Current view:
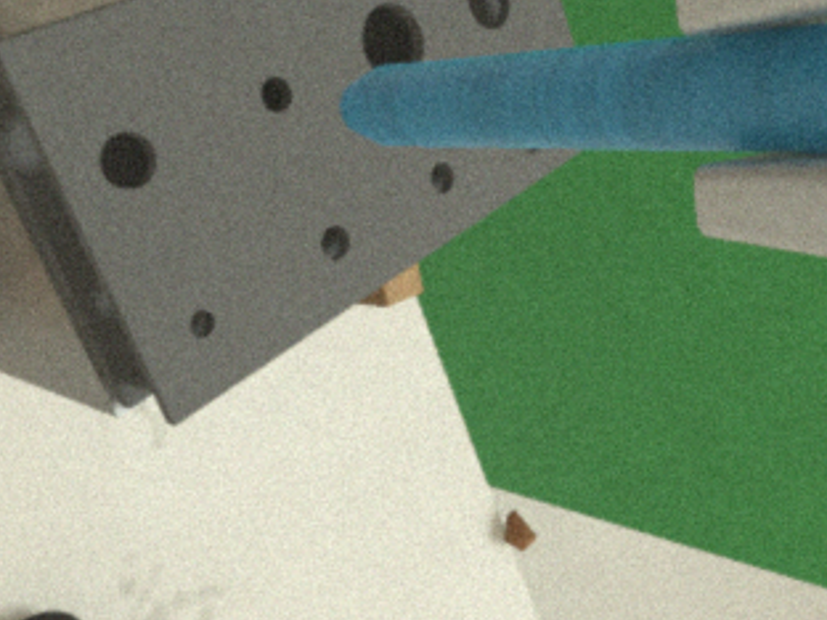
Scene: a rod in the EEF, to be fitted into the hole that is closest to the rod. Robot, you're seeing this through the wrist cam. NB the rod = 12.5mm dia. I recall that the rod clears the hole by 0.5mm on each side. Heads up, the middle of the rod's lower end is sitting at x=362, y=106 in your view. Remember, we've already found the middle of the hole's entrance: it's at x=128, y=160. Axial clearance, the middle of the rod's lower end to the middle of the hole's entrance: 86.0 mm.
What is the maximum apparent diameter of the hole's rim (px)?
59 px

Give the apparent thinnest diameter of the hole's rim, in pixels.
57 px

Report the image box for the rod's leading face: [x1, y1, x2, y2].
[339, 80, 384, 133]

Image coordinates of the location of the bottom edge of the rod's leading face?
x=365, y=133

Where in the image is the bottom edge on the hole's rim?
x=133, y=189

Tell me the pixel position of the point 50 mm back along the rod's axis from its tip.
x=594, y=97

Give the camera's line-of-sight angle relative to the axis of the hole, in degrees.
23.1 degrees

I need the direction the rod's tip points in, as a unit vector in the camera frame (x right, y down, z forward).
[-0.65, -0.03, 0.76]

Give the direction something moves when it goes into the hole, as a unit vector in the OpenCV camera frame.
[-0.69, 0.04, 0.73]

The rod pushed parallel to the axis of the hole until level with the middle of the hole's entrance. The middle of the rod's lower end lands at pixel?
x=138, y=139

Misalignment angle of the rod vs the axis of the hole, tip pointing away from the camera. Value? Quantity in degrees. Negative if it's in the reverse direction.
3.4

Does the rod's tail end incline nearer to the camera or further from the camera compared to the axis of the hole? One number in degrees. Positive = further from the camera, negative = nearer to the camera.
-3.4

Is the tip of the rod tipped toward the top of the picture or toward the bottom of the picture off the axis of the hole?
up

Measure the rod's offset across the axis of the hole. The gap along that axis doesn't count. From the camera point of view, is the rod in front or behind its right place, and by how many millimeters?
Behind, 2.9 mm
